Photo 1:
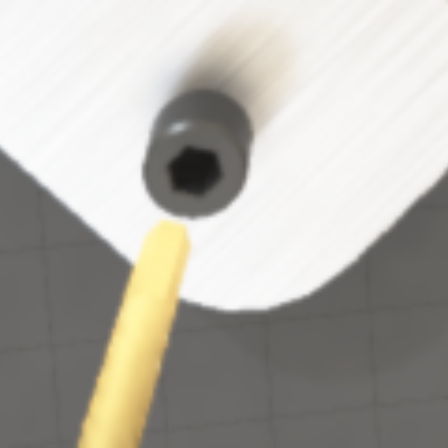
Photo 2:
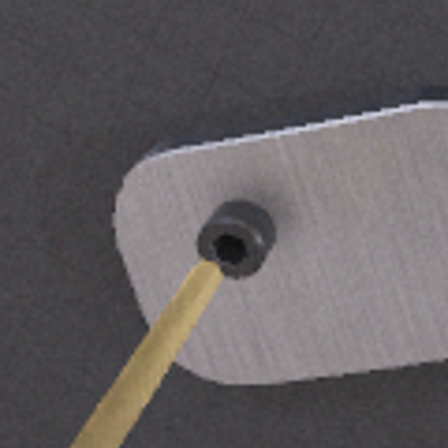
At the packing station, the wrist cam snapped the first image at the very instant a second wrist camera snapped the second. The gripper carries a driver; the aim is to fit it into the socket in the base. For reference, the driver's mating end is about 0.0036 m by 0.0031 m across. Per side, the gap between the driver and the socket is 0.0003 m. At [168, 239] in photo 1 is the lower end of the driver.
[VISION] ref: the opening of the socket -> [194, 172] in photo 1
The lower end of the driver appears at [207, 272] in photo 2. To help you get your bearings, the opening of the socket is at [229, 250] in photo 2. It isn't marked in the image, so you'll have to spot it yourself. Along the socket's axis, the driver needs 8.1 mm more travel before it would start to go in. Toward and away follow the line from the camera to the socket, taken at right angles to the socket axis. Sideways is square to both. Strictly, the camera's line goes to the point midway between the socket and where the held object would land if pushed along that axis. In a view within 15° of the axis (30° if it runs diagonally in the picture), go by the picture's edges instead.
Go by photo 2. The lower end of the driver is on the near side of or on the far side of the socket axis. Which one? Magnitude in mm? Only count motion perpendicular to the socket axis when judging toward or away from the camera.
1.1 mm to the near side
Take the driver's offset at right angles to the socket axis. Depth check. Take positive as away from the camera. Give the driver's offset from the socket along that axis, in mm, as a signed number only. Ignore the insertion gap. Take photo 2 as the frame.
-1.1
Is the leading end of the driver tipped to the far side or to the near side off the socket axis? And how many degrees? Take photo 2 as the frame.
3 deg to the far side
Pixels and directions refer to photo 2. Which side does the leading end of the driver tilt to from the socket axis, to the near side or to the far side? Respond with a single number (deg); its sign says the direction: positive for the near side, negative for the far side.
-3
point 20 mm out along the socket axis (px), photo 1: [165, 327]
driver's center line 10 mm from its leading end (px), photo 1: [145, 318]
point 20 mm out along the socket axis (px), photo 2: [174, 335]
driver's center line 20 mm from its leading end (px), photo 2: [152, 358]
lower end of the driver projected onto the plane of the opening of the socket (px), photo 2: [228, 240]
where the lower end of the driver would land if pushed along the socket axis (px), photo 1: [180, 181]
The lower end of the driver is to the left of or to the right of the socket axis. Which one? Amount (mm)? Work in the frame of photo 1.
1.0 mm left
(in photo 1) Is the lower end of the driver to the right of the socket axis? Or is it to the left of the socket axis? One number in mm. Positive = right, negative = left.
-1.0
